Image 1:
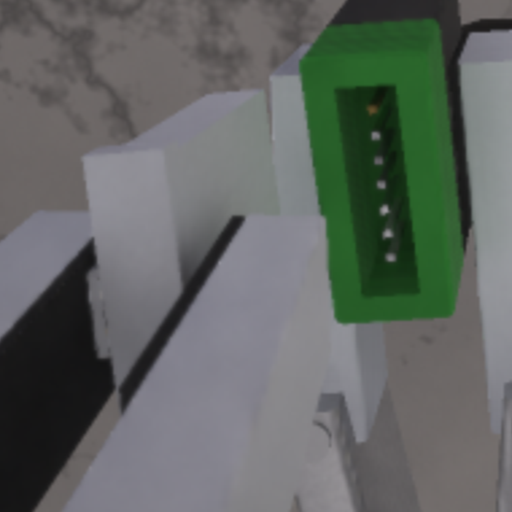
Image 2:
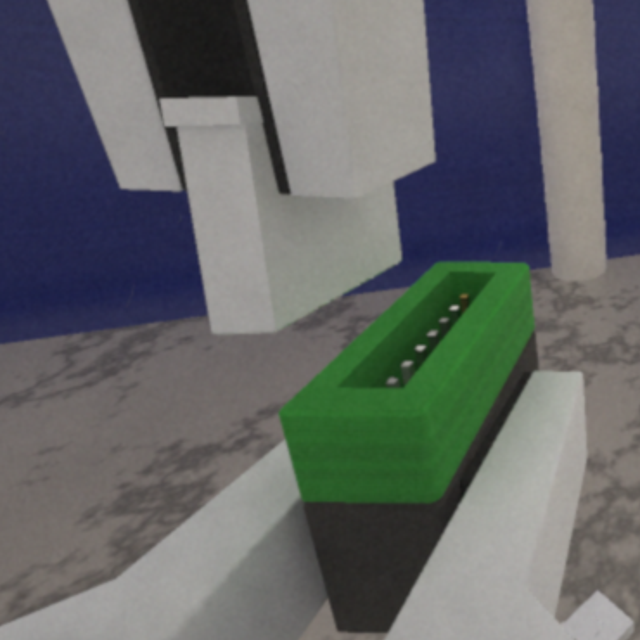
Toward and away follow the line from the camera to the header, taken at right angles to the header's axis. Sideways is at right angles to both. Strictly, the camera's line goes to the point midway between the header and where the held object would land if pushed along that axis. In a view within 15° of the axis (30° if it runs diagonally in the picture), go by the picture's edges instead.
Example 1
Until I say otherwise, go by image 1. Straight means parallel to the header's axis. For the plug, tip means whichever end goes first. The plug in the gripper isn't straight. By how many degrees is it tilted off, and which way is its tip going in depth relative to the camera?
7°, tip away from the camera
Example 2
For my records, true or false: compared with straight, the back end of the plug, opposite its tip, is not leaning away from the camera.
True
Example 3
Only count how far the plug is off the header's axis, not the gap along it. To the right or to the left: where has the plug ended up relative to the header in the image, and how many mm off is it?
To the left, 9.5 mm
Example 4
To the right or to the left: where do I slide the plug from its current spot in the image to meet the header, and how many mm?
To the right, 9.5 mm
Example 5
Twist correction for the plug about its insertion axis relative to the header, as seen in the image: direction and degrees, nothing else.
clockwise 2°
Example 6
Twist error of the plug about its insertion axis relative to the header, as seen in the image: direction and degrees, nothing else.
counterclockwise 2°
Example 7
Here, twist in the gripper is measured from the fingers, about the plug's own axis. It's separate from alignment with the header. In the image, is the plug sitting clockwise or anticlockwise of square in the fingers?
anticlockwise
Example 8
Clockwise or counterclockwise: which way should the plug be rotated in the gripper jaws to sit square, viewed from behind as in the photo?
Clockwise
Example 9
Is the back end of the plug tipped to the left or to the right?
left
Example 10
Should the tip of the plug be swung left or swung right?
It should be swung left.
